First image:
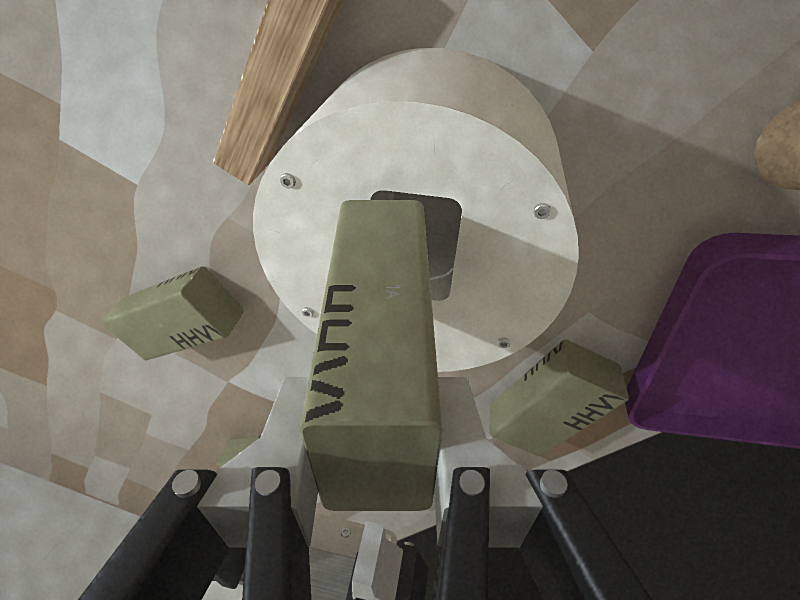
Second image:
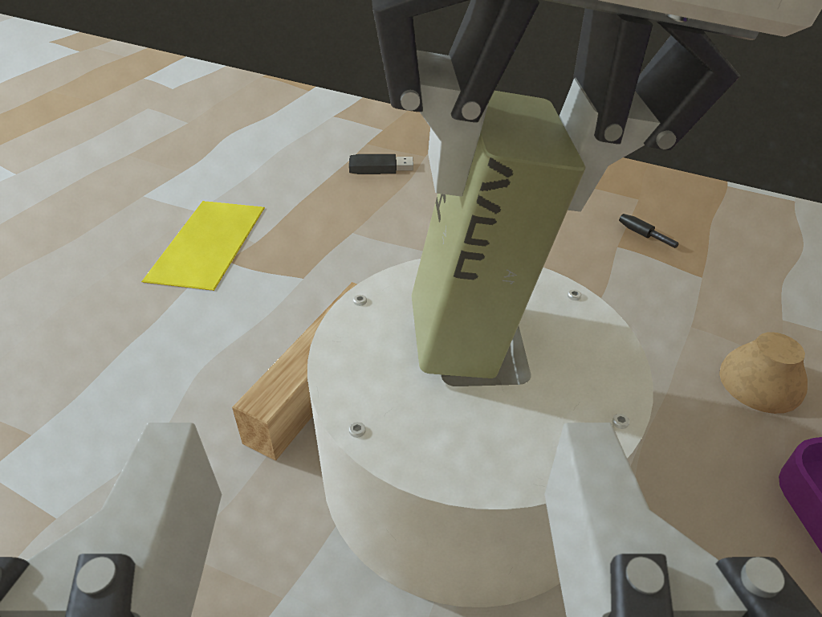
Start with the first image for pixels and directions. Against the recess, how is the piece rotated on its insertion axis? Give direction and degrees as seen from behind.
Anticlockwise 2°
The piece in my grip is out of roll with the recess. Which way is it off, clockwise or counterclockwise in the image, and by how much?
Counterclockwise, by 2°.
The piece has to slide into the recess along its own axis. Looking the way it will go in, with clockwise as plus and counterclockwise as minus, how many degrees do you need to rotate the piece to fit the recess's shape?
+2°
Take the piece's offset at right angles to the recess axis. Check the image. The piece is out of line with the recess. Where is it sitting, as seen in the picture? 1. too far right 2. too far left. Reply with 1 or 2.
2
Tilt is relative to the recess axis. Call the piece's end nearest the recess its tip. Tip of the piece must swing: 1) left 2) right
2
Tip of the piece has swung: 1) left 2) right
1
